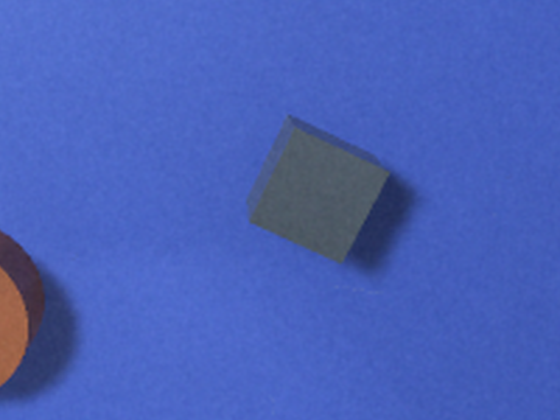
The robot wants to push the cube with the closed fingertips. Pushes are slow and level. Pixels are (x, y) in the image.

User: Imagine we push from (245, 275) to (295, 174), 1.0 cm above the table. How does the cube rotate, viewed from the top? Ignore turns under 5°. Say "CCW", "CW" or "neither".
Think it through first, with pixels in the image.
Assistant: In the image, it goes mostly up.
The center of mass is at (313, 186). Projected to the push's height, it's at (311, 182).
The push's line passes left of the center of mass.
Pushing up, left of the center of mass, turns it clockwise.
Answer: CW
